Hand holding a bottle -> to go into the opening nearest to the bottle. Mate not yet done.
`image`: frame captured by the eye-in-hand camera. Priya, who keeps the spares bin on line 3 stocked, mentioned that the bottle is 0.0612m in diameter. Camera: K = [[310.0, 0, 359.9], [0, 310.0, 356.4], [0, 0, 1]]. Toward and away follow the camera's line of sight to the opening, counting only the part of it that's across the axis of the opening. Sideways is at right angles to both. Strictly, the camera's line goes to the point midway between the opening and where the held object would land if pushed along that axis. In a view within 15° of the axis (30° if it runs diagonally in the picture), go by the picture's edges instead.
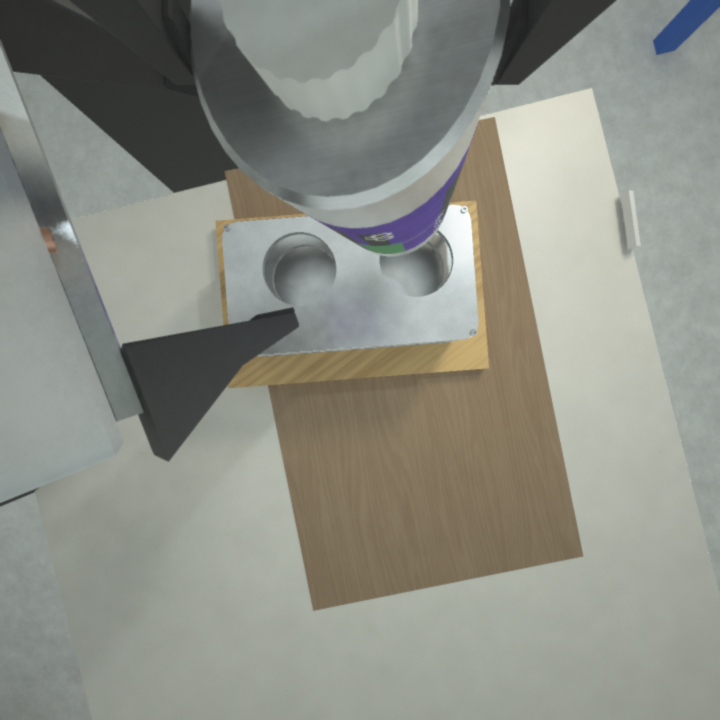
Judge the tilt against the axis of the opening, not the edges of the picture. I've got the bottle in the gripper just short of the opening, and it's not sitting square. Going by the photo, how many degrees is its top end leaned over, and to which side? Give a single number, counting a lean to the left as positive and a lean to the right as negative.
5°
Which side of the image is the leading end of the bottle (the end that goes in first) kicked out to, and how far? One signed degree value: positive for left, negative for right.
-5°
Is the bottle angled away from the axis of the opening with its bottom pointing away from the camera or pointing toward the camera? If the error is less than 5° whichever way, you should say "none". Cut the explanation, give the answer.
Away
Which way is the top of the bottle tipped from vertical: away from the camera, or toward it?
toward
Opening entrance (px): (416, 259)
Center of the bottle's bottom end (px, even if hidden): (393, 199)
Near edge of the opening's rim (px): (403, 294)
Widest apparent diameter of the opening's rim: 74 px
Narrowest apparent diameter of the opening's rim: 73 px
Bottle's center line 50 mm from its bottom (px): (382, 168)
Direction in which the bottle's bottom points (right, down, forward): [0.19, -0.23, 0.96]
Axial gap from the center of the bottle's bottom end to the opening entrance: 97.3 mm
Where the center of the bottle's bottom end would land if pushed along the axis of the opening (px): (381, 256)
